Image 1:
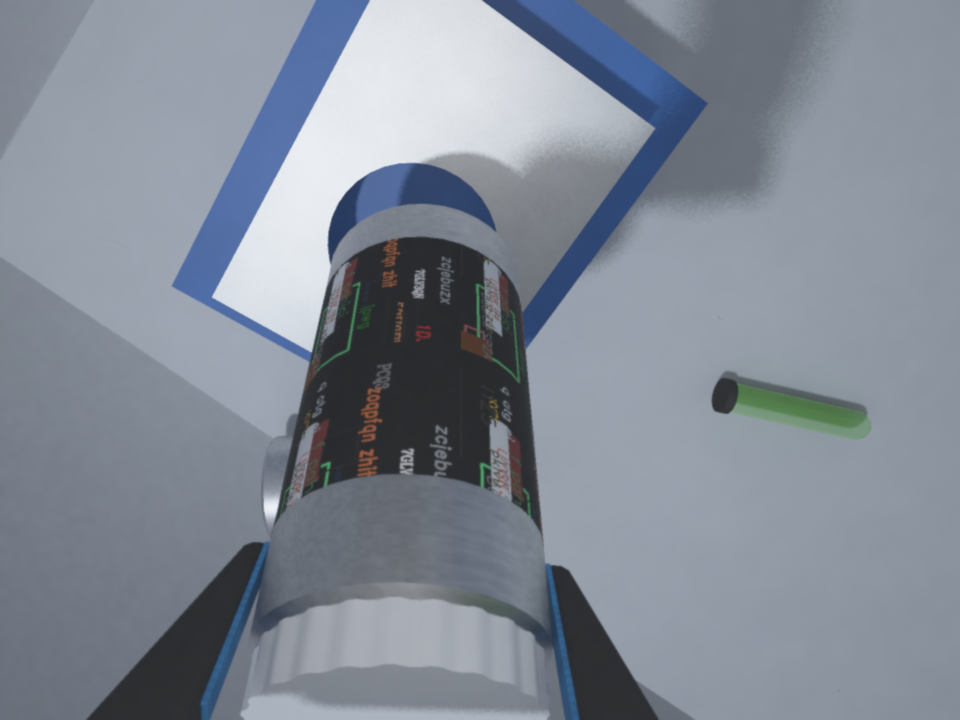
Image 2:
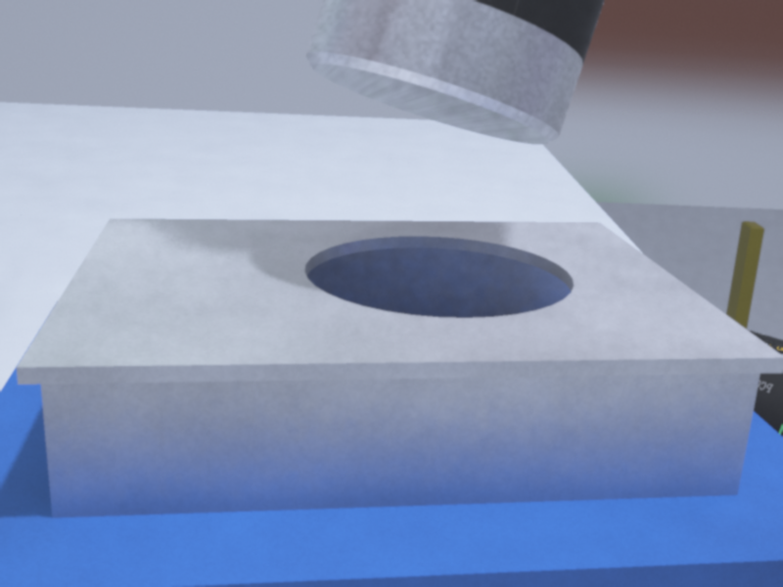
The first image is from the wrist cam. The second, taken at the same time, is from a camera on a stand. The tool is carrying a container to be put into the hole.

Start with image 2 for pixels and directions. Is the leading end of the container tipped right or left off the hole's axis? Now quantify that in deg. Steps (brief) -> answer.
Leading end at (429, 105)
20 mm back along its center line: (455, 25)
If it were straight, that would be at (434, 20)
The difference has a component of 21.2 px right
At about 4.2 px/mm, that's 21.2 / 4.2 = 5.0 mm
Its tail end leans asin(5.0 / 20) = 14° that way, so its leading end points left
Answer: 14° left
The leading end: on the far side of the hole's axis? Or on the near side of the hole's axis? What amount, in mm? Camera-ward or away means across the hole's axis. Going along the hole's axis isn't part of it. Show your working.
Image 2: leading end at (429, 105), hole at (438, 271)
Image 1: leading end at (425, 281), hole at (413, 249)
Let g be the gap along the axis, d the offset away from image 2's camera, and s the offset to the right in image 2
s ≈ -4.6 mm
In image 2 it looks 40.0 mm out along the axis: 0.96 g + 0.3 d = 40.0
In image 1 it looks 6.3 mm across the axis (right is positive): 0.87 d - 0.5 s = 6.3
Solving: g = 40.2 mm, d = 4.6 mm
Answer: 4.6 mm to the far side
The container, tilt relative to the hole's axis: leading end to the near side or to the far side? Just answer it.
Near side
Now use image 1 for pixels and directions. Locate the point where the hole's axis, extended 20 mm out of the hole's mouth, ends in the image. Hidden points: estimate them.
(409, 264)
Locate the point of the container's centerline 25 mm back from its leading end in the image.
(422, 330)
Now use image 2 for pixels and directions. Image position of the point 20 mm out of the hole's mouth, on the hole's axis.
(443, 193)
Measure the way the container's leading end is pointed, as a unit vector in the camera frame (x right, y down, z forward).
[-0.30, 0.95, 0.09]
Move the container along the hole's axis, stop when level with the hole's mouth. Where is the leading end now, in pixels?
(420, 265)
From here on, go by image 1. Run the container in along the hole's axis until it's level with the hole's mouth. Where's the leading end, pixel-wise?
(429, 249)
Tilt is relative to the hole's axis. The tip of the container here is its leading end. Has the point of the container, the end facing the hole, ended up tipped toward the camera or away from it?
Toward the camera
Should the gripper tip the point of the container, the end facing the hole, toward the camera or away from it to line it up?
Away from it
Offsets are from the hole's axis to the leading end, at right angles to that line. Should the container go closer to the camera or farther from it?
Farther
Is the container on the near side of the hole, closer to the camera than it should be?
Yes
